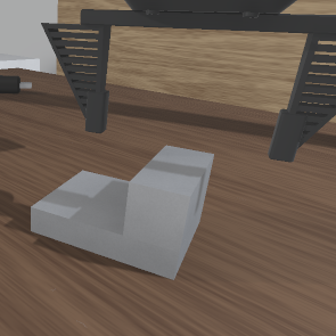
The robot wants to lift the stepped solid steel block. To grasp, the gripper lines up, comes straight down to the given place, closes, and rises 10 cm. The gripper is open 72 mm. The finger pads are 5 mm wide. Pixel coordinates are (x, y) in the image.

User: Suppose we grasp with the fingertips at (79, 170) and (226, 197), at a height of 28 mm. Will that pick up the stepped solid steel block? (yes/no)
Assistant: yes
